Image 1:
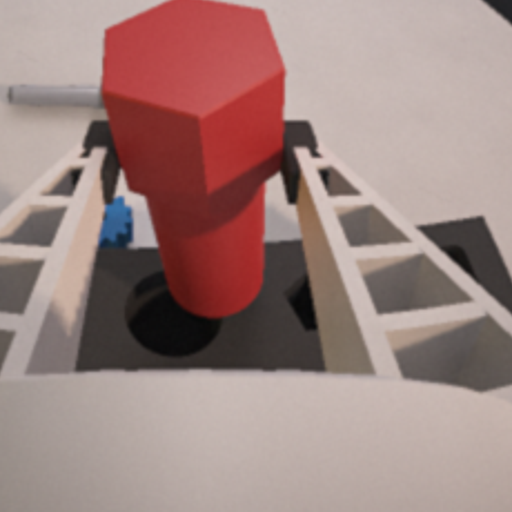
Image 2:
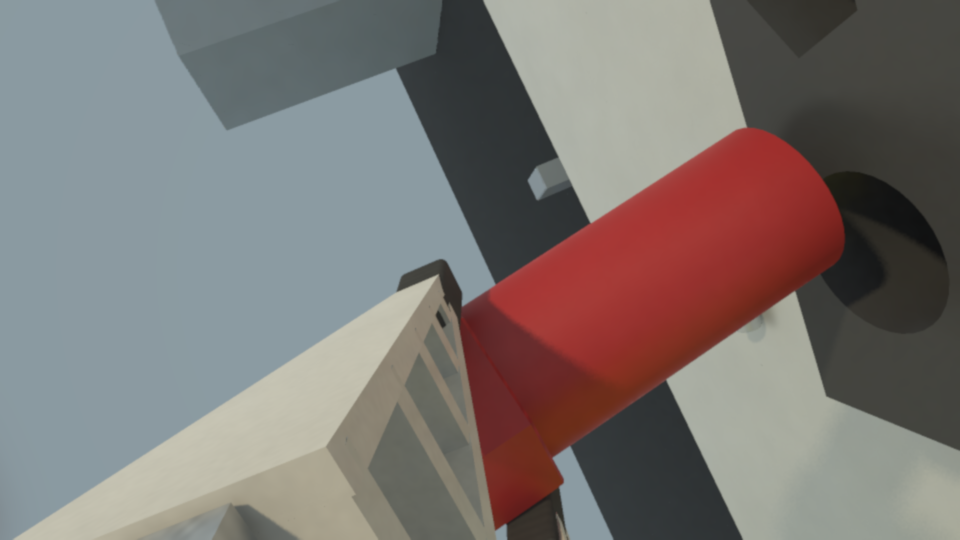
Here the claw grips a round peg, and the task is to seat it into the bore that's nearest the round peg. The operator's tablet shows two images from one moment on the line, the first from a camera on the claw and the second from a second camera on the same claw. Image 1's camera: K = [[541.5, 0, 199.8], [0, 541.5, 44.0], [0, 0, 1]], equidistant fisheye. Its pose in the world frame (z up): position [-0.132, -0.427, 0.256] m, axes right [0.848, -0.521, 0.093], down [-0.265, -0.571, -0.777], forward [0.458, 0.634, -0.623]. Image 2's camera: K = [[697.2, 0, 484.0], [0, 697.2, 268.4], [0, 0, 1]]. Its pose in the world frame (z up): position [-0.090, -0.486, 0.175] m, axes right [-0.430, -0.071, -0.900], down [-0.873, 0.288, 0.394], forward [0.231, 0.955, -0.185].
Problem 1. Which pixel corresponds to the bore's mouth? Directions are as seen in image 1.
(173, 312)

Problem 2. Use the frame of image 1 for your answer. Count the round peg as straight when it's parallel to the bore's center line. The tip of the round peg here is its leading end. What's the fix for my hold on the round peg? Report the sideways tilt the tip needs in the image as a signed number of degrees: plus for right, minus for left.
-10°

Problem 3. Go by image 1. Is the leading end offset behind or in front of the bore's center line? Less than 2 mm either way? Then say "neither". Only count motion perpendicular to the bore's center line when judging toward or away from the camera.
Behind

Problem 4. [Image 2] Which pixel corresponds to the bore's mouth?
(869, 253)

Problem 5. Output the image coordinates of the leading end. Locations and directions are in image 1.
(215, 274)

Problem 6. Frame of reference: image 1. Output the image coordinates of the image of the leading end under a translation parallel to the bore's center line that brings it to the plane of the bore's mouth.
(212, 285)

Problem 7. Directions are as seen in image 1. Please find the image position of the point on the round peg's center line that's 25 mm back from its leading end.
(210, 235)

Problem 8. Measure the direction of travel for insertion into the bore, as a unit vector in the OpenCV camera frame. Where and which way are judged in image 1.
[-0.09, 0.78, 0.62]

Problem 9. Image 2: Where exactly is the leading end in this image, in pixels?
(777, 199)

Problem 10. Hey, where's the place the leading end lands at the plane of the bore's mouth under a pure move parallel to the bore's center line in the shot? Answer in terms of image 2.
(813, 183)

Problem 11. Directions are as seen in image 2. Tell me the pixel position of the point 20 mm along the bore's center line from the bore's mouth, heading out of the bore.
(780, 296)

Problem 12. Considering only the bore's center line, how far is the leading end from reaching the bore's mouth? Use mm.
8.4 mm

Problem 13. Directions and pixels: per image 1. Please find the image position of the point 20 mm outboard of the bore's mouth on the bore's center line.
(177, 287)

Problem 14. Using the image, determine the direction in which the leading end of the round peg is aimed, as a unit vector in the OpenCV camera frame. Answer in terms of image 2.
[0.84, -0.54, 0.12]

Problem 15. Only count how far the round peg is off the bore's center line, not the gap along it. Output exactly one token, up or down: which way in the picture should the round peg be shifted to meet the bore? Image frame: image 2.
down

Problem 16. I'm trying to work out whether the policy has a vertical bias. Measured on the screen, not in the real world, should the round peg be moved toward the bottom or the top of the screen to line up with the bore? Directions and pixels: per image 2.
Bottom
